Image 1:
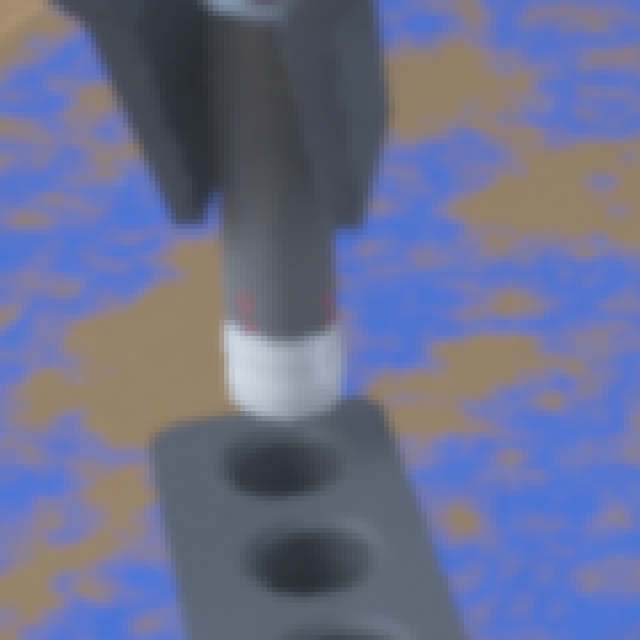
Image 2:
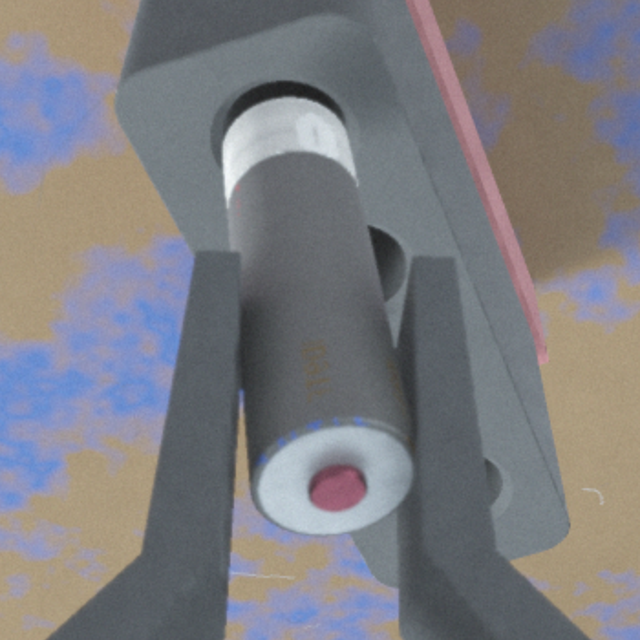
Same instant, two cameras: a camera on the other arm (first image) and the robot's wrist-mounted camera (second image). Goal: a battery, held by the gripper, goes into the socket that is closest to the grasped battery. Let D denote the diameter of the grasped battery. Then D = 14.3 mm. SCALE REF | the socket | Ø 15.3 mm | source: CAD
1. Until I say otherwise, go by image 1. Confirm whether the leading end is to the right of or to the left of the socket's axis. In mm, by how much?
1.5 mm right
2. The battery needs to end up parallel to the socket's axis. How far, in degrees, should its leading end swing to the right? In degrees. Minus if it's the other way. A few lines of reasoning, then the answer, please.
Leading end at (286, 390)
30 mm back along its center line: (273, 167)
If it were straight, that would be at (247, 164)
The difference has a component of 25.6 px to the right
At about 8.38 px/mm, that's 25.6 / 8.38 = 3.1 mm
Its back end leans asin(3.1 / 30) = 6° that way, so its leading end points to the left
Answer: 6
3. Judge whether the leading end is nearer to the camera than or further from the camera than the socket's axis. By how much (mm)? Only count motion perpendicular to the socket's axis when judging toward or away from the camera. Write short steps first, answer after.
Image 1: leading end at (286, 390), socket at (287, 460)
Image 2: leading end at (286, 149), socket at (285, 140)
Let g be the gap along the axis, d the offset away from image 1's camera, and s the offset to the right in image 1
s ≈ 1.5 mm
In image 1 it looks 8.8 mm out along the axis: 0.86 g + 0.51 d = 8.8
In image 2 it looks 1.0 mm out along the axis: 0.55 g - 0.78 d - 0.29 s = 1.0
Solving: g = 8.0 mm, d = 3.8 mm
Answer: 3.8 mm further
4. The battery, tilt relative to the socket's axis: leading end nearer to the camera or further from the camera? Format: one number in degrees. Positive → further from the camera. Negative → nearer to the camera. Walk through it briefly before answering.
Leading end at (286, 390)
30 mm back along its center line: (273, 167)
If it were straight, that would be at (247, 164)
The difference has a component of 4.3 px nearer to the camera
At about 3.56 px/mm, that's 4.3 / 3.56 = 1.2 mm
Its back end leans asin(1.2 / 30) = 2° that way, so its leading end points further from the camera
Answer: 2
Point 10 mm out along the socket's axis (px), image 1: (275, 392)
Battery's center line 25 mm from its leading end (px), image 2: (307, 289)
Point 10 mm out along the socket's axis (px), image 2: (283, 187)
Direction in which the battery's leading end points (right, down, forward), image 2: [-0.21, -0.55, 0.81]
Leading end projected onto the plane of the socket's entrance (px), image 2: (287, 112)
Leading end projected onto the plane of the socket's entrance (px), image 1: (295, 444)
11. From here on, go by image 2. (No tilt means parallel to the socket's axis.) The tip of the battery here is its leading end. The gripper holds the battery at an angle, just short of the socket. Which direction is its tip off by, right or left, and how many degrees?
Left, 6 degrees
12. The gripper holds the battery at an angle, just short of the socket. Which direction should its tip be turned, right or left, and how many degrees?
Right, 6 degrees
